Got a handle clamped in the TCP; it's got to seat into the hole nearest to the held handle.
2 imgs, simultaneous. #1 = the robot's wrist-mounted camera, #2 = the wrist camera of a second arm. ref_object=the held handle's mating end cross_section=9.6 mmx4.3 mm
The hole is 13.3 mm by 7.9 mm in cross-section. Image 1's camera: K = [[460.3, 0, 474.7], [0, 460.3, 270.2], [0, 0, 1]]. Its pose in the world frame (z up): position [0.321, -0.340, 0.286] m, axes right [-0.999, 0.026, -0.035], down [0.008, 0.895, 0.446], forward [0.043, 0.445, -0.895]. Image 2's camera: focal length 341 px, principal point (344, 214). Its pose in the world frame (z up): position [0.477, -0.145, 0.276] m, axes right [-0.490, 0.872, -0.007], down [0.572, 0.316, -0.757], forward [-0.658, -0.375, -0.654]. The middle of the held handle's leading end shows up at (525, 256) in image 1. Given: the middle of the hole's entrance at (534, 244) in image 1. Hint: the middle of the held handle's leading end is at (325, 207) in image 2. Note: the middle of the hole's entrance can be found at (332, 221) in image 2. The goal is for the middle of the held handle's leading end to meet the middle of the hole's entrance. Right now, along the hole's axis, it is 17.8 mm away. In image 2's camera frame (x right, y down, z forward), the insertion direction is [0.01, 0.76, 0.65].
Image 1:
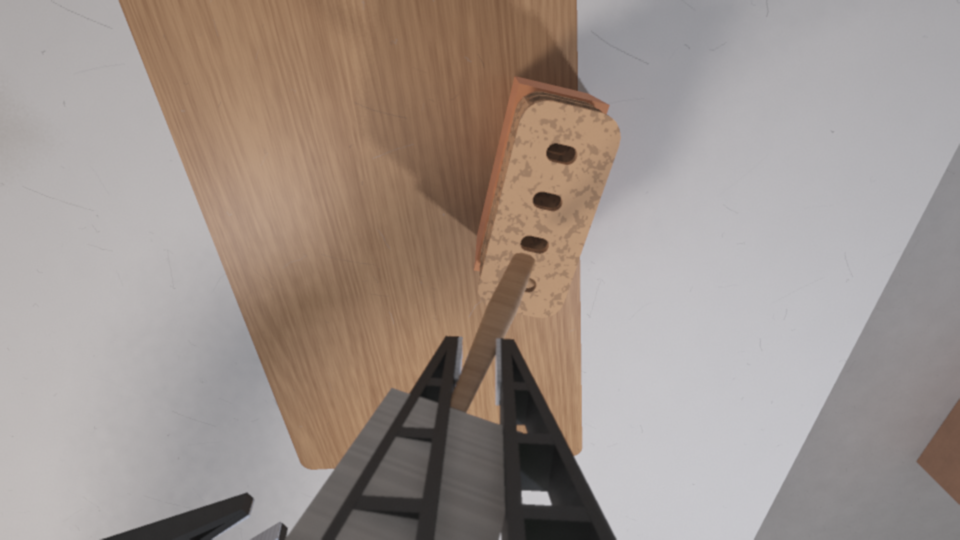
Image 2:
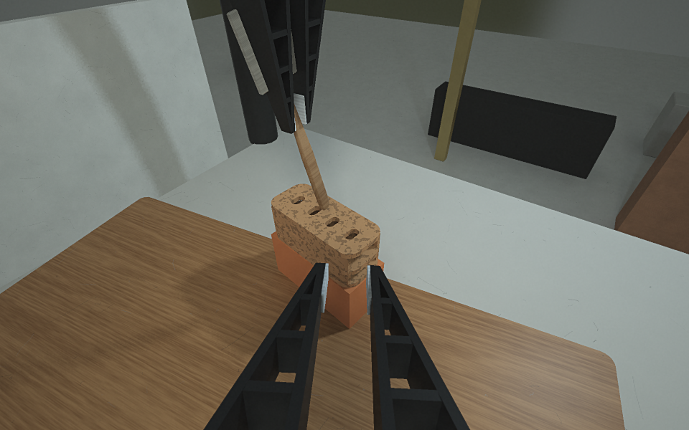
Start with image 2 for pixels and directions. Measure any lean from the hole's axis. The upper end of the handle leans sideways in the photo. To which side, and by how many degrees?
Left, 11°
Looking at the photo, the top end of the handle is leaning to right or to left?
left
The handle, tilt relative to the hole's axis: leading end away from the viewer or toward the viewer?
away
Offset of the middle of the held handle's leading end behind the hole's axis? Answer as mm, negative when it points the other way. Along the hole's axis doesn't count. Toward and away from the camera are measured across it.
-3
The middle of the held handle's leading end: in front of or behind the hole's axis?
in front
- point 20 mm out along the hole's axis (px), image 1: (538, 263)
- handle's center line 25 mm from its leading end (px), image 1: (515, 278)
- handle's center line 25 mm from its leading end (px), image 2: (317, 184)
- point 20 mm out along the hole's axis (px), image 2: (331, 202)
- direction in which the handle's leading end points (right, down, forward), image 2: [0.19, 0.65, 0.74]
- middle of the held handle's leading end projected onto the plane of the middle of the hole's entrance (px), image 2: (326, 224)
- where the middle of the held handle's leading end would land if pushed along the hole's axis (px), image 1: (523, 240)
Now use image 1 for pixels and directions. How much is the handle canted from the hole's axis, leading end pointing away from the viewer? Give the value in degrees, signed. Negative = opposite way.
8
